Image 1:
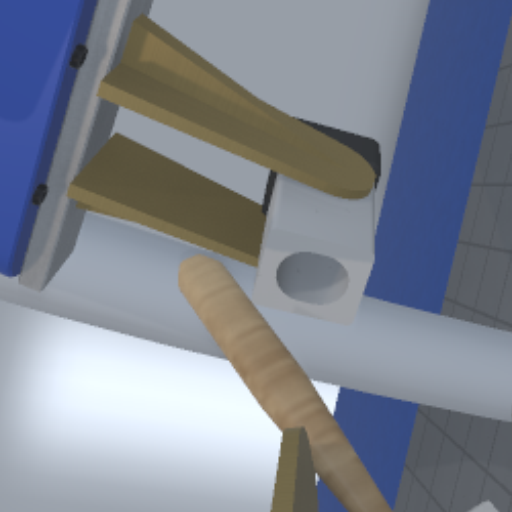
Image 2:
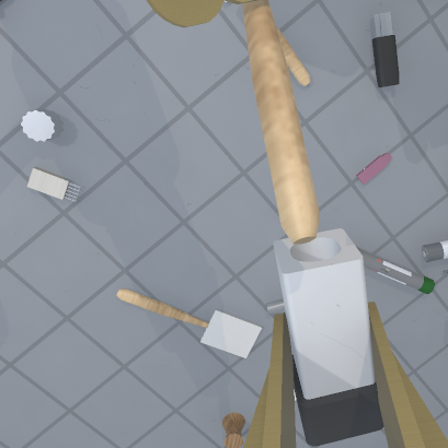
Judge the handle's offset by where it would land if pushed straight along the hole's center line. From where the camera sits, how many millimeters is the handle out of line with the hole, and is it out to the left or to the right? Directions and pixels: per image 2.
2.0 mm, to the left
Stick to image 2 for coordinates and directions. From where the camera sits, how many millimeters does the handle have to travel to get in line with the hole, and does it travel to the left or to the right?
2.0 mm, to the right
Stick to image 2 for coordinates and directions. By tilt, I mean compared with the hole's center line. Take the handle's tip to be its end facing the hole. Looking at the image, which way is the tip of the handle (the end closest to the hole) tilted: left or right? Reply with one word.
right
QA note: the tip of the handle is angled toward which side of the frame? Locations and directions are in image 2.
Right
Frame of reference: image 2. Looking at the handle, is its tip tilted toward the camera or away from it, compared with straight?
toward
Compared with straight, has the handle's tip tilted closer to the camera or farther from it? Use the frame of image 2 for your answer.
Closer to the camera.
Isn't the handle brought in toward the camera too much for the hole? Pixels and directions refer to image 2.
Yes
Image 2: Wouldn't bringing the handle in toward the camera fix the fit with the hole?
No
